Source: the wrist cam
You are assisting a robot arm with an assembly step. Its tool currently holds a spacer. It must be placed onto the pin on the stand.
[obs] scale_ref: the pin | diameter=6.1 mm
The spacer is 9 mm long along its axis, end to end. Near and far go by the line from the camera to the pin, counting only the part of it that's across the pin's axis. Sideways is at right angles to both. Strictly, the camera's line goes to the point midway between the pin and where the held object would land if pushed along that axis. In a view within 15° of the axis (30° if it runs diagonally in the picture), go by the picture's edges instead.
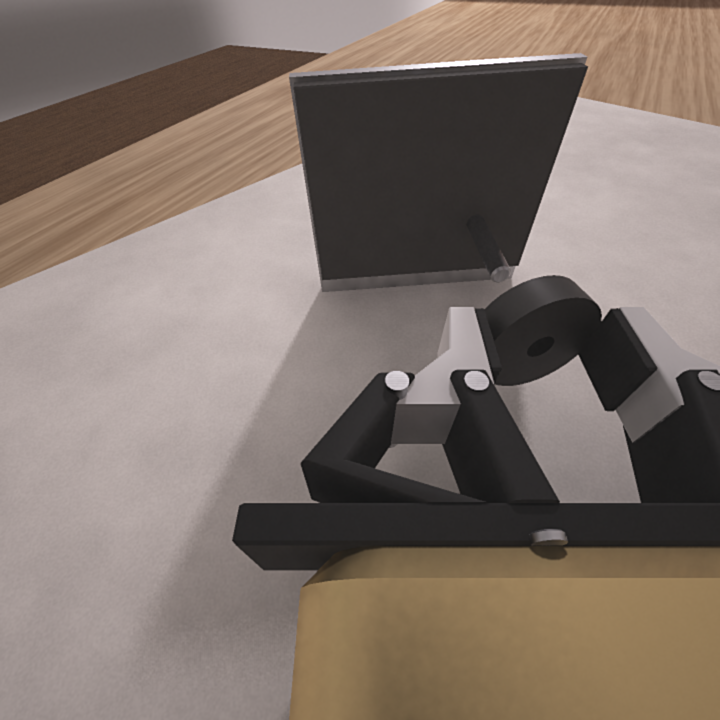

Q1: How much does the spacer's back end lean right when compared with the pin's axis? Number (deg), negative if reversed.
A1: 9
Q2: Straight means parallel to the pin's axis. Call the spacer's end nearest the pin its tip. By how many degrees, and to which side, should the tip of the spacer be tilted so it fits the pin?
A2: 9° to the right
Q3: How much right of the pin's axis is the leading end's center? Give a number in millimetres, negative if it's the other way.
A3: -0.6
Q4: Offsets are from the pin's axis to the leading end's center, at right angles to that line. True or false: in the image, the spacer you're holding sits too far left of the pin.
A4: True
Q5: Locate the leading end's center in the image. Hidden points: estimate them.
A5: (522, 323)
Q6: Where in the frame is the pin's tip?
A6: (501, 275)
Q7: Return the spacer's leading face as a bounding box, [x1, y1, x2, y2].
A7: [467, 274, 579, 362]
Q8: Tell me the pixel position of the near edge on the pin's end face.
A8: (499, 270)
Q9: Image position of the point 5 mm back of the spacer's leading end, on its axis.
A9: (532, 336)
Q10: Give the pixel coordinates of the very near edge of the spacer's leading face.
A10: (506, 290)
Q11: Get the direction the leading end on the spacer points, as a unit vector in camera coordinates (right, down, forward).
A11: [-0.24, -0.73, 0.64]
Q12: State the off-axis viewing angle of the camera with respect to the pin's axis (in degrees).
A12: 44°
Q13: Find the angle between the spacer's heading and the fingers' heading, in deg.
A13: 14°
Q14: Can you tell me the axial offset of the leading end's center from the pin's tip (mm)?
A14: 19.9 mm
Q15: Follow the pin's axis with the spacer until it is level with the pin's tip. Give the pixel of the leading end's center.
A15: (499, 276)
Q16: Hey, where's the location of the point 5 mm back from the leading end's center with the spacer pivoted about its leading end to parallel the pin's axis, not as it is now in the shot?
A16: (528, 337)
